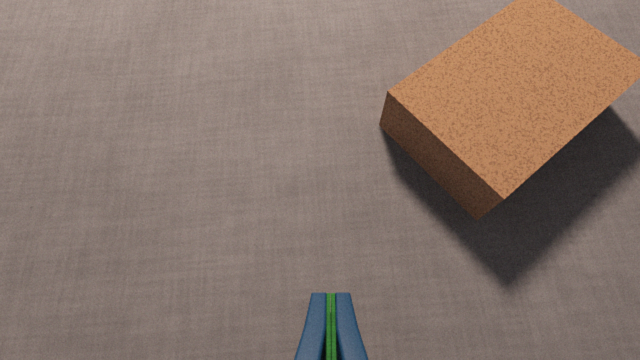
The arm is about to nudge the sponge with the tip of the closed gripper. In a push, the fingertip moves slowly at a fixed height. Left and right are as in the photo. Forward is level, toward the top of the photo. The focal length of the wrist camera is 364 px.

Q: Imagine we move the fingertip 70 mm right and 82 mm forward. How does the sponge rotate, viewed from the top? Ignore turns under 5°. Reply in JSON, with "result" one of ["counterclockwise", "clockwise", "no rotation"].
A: {"result": "no rotation"}
